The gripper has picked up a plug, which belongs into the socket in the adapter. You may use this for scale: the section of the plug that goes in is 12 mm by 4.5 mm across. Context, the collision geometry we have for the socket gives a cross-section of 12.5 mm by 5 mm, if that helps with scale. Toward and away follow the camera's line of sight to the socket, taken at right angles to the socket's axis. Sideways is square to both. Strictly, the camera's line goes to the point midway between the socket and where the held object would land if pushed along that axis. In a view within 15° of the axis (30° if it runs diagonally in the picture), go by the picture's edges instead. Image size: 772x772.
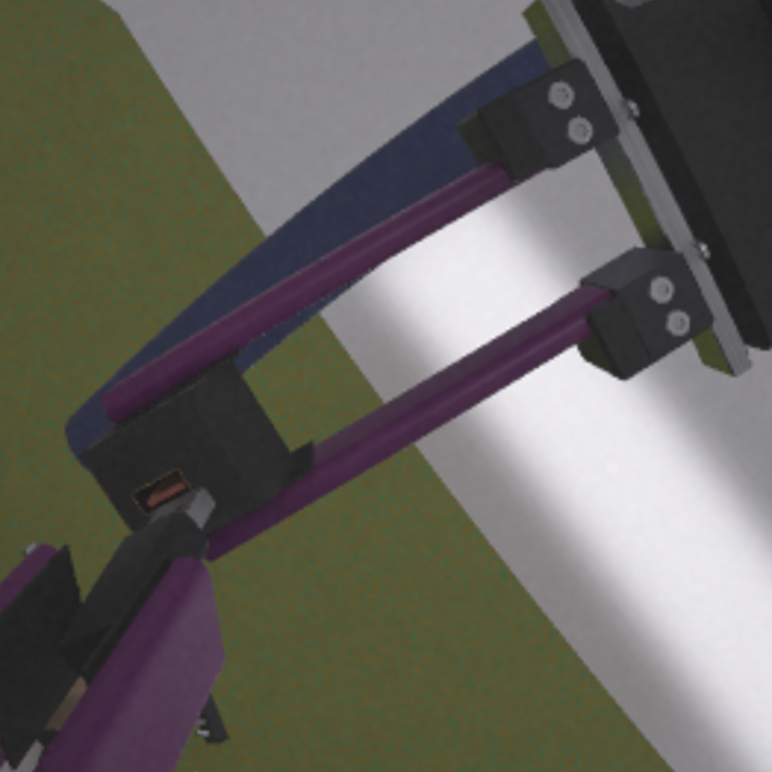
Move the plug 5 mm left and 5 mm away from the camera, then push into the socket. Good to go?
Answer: Not yet. Tilt the plug's rear end 4° left and 5° towards the camera, pivoting on its leading end. Then make that move, and guide it straight in.
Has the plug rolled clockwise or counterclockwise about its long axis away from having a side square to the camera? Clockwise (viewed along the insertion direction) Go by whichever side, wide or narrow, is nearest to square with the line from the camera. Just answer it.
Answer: clockwise
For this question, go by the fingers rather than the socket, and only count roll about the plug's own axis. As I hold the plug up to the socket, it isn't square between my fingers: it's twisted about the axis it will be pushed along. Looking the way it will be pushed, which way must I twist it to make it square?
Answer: Clockwise
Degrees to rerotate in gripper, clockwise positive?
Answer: +29°
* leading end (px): [186, 505]
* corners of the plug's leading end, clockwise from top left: [157, 507], [202, 484], [216, 502], [171, 525]
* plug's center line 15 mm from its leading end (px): [160, 551]
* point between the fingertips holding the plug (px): [127, 606]
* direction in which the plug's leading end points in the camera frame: [-0.01, -0.36, 0.93]
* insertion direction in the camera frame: [-0.02, -0.24, 0.97]
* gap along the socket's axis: 6 mm
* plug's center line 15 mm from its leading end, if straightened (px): [159, 542]
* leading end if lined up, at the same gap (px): [151, 504]
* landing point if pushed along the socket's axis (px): [196, 493]
